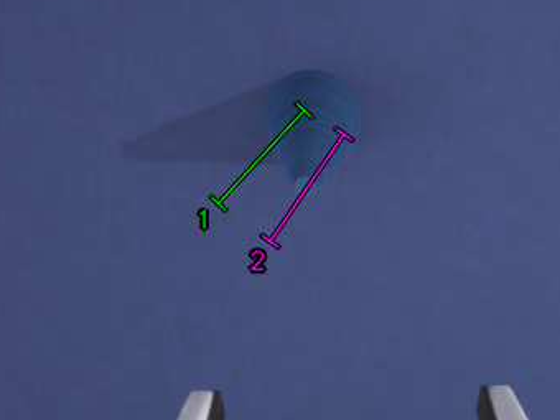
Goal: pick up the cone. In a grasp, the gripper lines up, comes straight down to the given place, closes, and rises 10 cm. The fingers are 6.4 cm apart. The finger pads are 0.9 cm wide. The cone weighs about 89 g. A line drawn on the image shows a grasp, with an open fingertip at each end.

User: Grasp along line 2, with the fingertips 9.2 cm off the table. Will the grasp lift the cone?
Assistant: Yes
